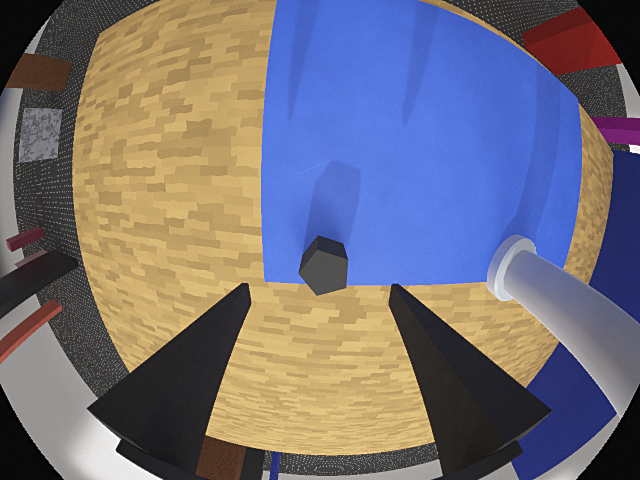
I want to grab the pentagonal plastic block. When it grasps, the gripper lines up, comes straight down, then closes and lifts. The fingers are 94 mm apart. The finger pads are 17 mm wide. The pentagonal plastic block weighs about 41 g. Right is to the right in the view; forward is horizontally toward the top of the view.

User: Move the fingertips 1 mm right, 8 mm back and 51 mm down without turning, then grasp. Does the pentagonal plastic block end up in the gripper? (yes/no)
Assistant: yes

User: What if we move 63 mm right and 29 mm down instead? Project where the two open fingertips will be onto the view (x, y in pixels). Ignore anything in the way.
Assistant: (340, 274) and (446, 271)

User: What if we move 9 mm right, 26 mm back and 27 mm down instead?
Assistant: (274, 303) and (387, 302)

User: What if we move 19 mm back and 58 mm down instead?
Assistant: (270, 278) and (370, 279)

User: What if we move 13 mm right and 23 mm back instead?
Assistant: (272, 320) and (401, 318)

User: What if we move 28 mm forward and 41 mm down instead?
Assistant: (261, 235) and (379, 235)

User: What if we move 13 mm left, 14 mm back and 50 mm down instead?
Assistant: (253, 277) and (357, 279)

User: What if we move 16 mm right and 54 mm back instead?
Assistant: (281, 351) and (397, 348)

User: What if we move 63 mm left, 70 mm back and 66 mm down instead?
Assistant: (223, 312) and (304, 317)
